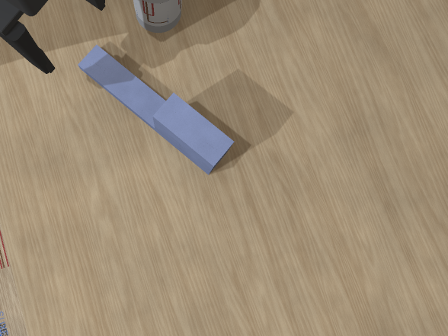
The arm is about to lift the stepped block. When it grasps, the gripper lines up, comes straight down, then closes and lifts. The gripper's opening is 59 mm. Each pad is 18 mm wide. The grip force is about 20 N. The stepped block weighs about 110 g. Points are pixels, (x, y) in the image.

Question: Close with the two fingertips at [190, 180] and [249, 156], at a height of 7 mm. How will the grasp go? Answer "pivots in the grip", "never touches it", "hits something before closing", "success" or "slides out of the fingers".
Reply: slides out of the fingers
